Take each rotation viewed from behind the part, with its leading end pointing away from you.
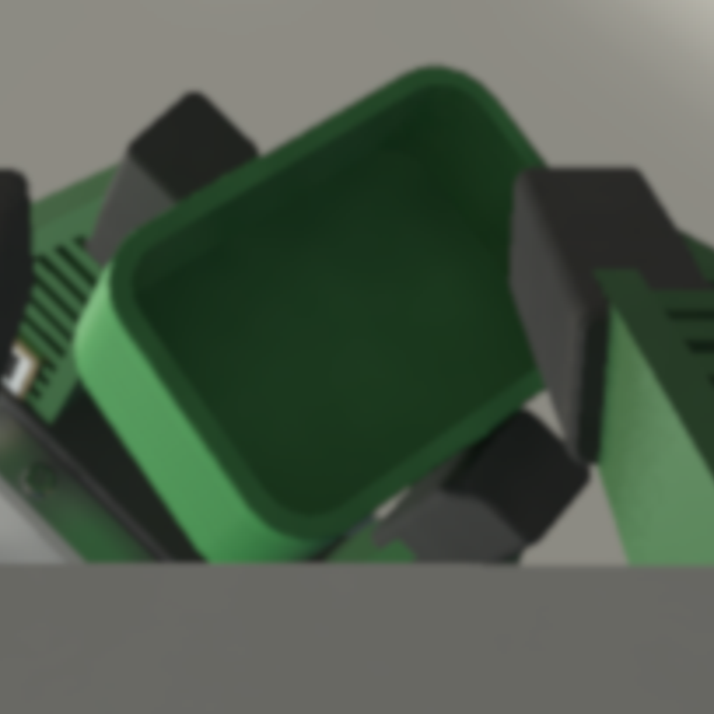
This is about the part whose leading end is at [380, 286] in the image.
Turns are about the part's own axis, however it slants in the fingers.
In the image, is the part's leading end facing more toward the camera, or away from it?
Toward
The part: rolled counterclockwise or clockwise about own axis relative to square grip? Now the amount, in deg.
Counterclockwise, 11 deg
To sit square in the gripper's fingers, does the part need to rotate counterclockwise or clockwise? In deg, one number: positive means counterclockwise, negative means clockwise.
-11
